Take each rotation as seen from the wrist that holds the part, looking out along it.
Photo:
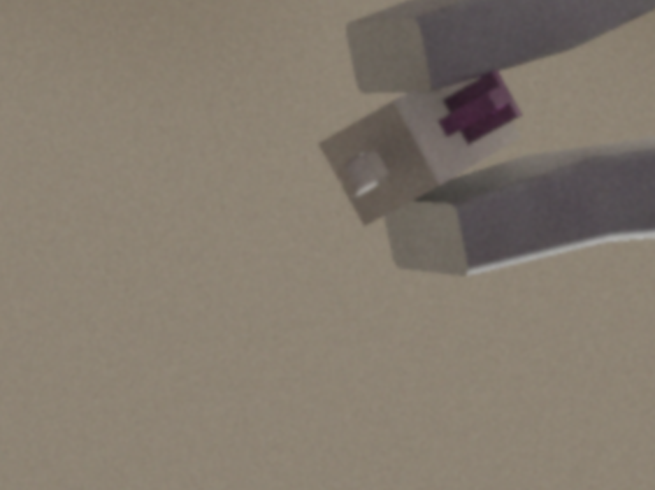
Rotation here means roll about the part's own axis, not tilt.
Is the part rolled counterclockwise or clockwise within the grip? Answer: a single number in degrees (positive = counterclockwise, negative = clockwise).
-20
